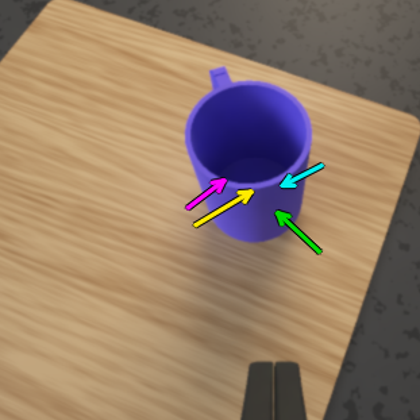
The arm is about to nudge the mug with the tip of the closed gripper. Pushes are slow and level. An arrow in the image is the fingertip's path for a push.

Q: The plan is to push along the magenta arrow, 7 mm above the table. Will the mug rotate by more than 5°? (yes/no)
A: yes
